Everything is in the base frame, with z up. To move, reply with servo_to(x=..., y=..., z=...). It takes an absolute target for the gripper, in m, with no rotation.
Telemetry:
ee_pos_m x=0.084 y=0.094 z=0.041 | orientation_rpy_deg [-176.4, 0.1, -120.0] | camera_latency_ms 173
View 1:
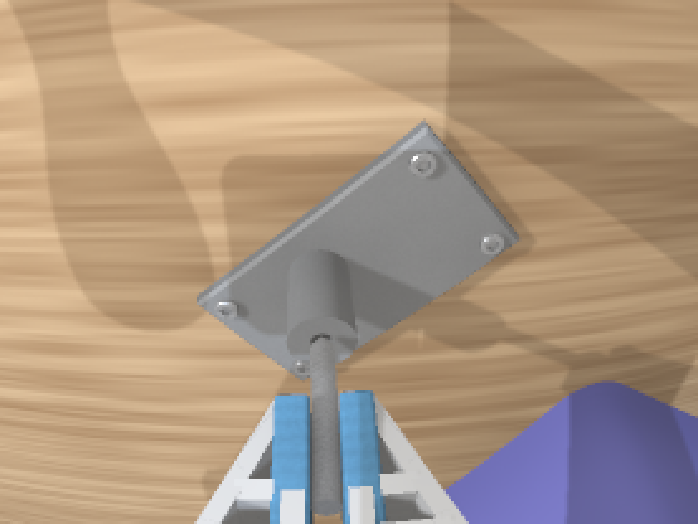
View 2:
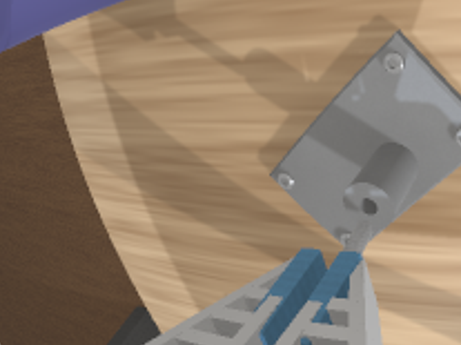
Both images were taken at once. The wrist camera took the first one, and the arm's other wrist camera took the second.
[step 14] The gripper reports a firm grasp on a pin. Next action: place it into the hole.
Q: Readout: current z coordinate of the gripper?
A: 0.041
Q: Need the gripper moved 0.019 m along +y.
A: servo_to(x=0.084, y=0.113, z=0.041)
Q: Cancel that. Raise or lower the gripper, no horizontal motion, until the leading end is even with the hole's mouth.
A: servo_to(x=0.084, y=0.094, z=0.039)
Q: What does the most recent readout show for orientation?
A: [-176.4, 0.1, -120.0]
